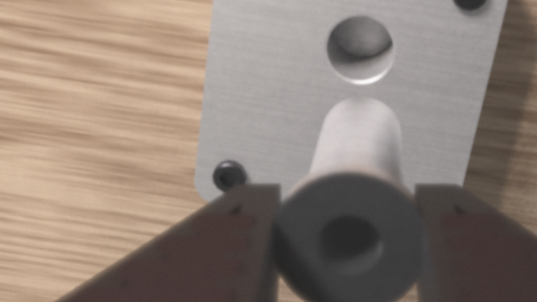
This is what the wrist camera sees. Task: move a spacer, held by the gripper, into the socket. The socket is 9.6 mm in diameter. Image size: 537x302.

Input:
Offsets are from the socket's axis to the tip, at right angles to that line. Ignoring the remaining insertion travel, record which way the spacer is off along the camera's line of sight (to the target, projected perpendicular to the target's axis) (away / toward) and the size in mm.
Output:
Away, 3 mm
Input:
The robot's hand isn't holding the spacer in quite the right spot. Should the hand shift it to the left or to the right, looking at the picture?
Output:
It should shift it to the left.
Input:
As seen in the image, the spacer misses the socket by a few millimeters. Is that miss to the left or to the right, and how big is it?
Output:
To the right, 2 mm
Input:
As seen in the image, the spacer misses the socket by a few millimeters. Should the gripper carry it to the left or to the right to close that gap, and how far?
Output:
To the left, 2 mm
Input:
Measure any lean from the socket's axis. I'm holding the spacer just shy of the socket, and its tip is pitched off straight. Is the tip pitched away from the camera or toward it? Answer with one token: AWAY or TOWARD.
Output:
AWAY
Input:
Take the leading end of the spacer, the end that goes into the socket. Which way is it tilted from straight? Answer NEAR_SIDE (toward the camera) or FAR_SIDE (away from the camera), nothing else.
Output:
FAR_SIDE
